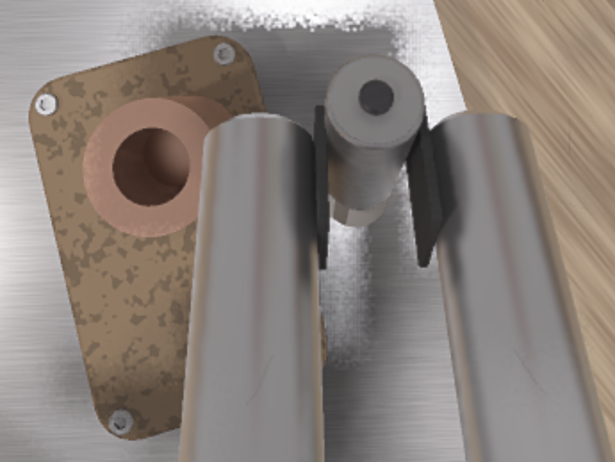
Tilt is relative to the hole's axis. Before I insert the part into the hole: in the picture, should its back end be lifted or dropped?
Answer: Dropped
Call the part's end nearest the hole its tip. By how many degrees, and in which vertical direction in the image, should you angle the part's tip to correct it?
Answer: 19.7° up
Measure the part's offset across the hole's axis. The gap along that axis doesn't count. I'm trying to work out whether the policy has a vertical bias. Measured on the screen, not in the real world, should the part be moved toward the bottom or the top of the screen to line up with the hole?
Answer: Top
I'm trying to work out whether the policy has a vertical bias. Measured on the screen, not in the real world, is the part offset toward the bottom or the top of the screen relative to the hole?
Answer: Bottom
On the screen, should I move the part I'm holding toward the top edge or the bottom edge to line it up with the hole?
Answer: top
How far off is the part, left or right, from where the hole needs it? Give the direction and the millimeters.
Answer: 33 mm right
